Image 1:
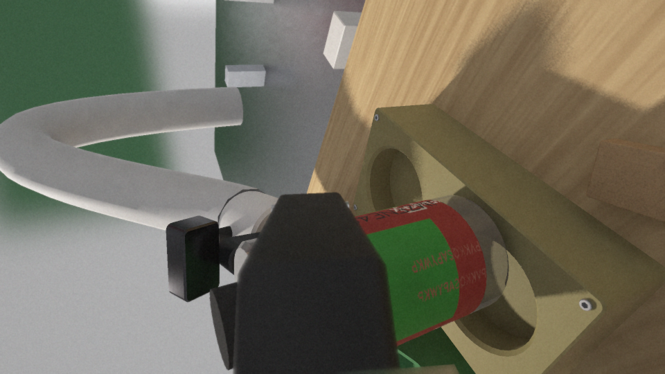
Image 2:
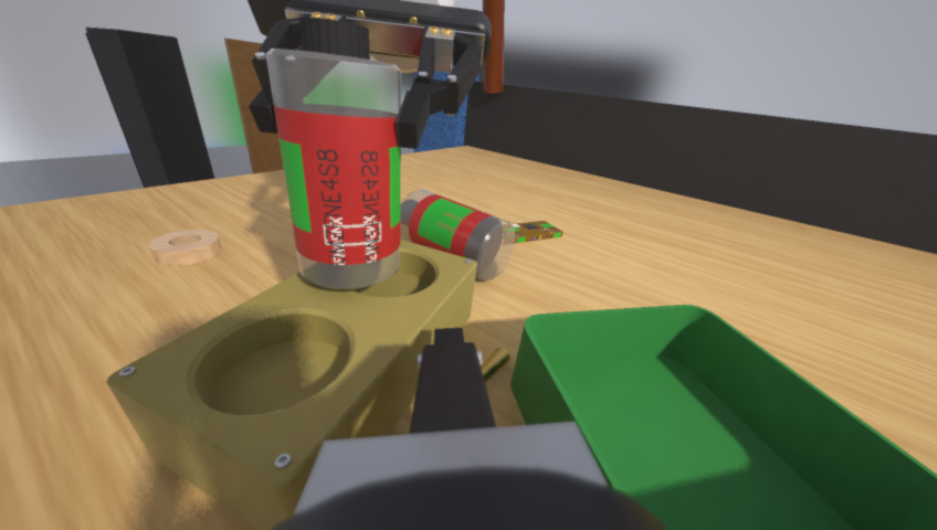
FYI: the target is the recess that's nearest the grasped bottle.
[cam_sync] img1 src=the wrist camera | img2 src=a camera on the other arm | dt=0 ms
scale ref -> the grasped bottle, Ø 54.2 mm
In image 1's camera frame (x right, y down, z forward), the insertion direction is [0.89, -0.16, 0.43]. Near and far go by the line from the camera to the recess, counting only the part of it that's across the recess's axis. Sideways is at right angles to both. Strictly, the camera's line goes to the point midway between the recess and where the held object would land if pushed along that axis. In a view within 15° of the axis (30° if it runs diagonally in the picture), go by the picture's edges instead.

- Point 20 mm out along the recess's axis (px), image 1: (449, 304)
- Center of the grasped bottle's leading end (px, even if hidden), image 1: (461, 249)
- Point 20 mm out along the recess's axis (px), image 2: (389, 239)
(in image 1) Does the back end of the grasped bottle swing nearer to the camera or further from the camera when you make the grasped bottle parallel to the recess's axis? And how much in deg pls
Further, 1 degree
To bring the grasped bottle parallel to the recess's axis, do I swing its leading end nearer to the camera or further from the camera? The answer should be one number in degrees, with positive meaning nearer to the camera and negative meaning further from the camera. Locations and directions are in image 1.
1
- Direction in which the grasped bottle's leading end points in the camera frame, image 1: [0.88, -0.16, 0.45]
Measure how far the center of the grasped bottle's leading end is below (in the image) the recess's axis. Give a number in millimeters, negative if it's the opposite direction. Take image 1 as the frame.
-21.1
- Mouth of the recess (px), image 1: (480, 292)
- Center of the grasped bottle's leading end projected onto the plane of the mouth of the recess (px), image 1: (469, 247)
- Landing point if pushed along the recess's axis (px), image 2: (352, 273)
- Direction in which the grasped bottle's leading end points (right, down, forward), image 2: [-0.10, 0.88, 0.46]
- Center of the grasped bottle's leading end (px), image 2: (352, 266)
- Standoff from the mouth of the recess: 5.1 mm
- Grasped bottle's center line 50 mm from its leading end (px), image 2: (346, 179)
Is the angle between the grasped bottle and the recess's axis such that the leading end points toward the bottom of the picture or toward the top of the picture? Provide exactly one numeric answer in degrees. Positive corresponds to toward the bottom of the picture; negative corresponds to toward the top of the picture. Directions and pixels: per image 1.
-1
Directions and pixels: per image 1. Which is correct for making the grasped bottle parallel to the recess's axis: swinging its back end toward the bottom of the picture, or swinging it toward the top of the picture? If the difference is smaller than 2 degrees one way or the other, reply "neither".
neither
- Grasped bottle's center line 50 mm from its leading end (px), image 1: (375, 277)
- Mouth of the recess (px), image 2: (390, 269)
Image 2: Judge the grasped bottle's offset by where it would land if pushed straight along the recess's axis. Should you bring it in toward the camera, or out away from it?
Out away from it
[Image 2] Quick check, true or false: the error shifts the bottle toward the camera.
True
